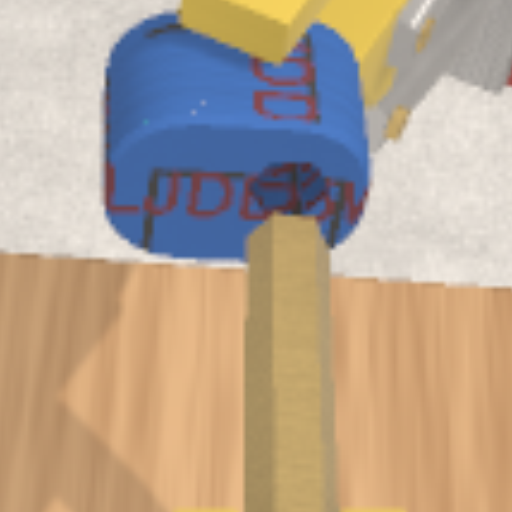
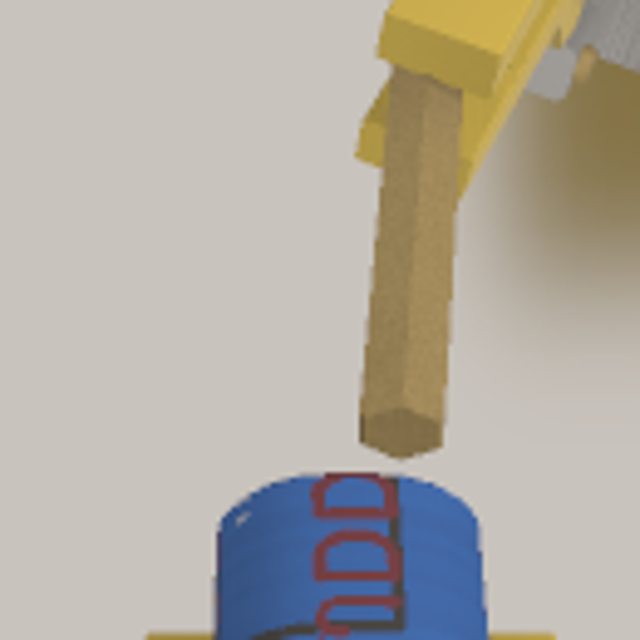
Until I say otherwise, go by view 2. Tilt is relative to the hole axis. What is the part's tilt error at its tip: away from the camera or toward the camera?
The tip is off by 4° toward the camera.
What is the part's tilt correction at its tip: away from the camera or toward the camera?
The tip needs 4° away from the camera.
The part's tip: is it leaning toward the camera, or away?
toward
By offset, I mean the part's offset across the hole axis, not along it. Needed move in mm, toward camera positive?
1.5 mm
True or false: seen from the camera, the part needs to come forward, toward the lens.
True
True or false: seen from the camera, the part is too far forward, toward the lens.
False
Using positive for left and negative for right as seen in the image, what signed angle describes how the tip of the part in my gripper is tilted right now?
6°
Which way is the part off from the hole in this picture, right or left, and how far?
Right, 3.0 mm
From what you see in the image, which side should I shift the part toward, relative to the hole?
The left
